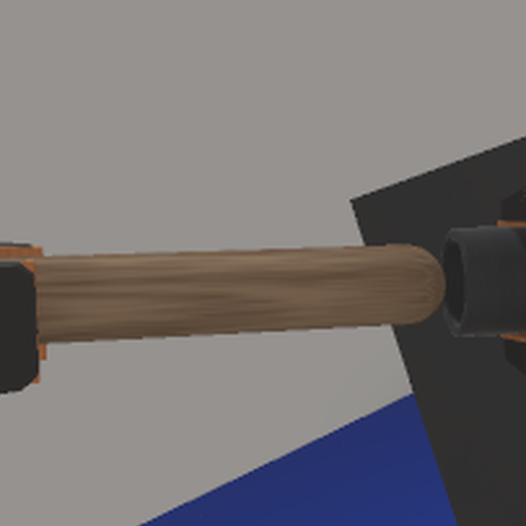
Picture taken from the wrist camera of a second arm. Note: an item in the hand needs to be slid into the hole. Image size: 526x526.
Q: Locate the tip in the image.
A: (443, 283)
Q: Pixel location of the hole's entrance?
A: (452, 282)
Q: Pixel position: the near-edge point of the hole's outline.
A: (464, 282)
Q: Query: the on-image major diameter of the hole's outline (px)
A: 85
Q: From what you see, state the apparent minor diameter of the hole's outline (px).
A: 22
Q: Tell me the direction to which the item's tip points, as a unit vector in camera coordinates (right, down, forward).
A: [0.95, -0.03, 0.32]
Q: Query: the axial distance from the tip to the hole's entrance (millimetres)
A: 1.3
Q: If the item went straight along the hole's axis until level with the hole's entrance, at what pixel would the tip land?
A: (452, 282)
